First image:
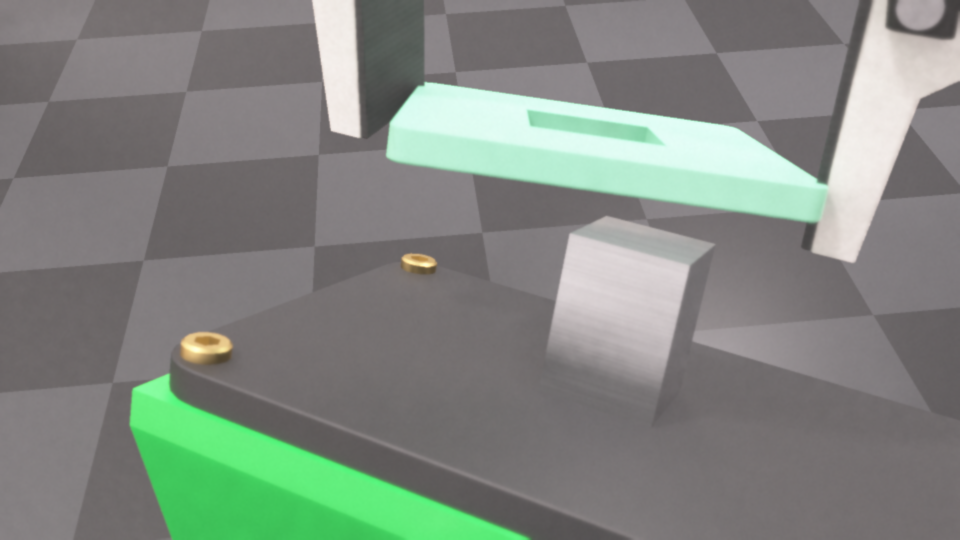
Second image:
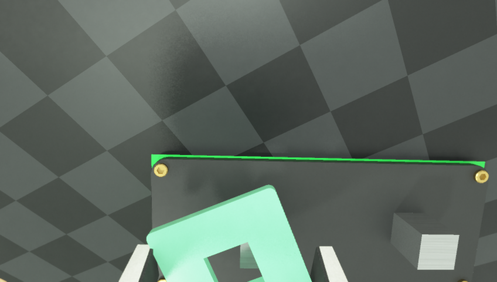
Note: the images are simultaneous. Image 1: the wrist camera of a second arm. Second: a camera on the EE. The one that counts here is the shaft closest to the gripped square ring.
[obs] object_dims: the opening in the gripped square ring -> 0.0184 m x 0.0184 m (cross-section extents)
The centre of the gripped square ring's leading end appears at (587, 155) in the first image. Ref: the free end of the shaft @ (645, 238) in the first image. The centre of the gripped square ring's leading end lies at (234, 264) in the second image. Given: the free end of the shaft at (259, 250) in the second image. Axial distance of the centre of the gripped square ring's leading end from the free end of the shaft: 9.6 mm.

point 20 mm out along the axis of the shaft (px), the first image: (676, 98)
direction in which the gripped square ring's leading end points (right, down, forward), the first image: [-0.14, 0.95, 0.28]
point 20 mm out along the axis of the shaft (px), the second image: (263, 280)
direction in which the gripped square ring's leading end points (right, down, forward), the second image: [-0.01, -0.17, 0.99]
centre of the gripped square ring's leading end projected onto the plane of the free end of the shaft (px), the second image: (235, 251)
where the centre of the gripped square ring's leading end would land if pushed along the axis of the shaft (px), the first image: (574, 220)
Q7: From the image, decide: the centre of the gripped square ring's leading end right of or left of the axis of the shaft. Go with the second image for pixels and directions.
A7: left
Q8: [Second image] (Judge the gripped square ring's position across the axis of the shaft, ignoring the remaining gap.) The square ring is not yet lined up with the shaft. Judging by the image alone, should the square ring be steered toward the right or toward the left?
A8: Toward the right
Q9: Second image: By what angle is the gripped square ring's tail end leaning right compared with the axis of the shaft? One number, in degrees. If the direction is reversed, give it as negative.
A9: -1
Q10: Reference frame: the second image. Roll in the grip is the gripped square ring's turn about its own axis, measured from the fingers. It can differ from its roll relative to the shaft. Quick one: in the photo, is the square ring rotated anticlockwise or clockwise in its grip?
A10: It's rotated anticlockwise in its grip.
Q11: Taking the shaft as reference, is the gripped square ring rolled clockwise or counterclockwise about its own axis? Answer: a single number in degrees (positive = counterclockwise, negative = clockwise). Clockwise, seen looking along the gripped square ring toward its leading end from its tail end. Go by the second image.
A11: 23
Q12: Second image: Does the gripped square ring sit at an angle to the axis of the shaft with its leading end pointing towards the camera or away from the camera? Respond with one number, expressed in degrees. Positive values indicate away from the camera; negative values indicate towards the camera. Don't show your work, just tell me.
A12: 0
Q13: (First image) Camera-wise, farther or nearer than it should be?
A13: Farther
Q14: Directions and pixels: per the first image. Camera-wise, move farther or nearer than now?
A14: Nearer
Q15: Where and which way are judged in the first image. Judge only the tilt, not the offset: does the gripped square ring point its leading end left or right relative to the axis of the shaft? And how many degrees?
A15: 1° right
